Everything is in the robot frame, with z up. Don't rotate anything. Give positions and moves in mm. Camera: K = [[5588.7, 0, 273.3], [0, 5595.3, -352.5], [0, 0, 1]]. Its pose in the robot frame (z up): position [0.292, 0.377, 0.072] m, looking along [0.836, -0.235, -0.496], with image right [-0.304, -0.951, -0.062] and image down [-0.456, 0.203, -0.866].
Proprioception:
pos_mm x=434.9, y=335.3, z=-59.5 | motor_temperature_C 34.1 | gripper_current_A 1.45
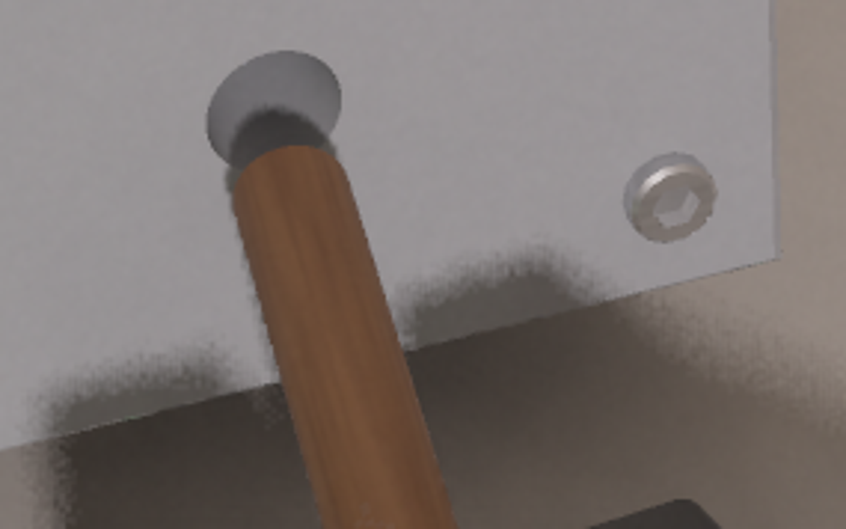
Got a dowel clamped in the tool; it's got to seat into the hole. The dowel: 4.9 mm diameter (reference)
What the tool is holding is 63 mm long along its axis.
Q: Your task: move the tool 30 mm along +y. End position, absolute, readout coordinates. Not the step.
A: x=434.9, y=365.3, z=-59.5
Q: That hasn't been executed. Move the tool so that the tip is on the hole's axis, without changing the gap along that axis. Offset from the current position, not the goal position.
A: x=0.0, y=-0.9, z=0.7
